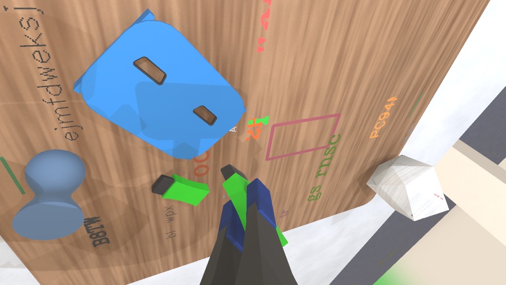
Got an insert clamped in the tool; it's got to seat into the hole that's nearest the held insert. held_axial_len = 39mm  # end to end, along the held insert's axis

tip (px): (233, 172)
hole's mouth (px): (206, 115)
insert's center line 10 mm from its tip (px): (241, 187)
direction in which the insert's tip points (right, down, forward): [-0.40, -0.61, 0.68]
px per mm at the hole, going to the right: 1.7
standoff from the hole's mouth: 50 mm
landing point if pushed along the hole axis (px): (204, 114)
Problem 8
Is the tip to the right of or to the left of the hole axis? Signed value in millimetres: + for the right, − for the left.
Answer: -1
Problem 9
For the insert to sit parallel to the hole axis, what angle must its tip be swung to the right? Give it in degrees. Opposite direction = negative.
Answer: 0
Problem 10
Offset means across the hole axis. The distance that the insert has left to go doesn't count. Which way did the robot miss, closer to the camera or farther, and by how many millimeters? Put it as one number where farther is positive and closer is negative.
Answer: -1 mm
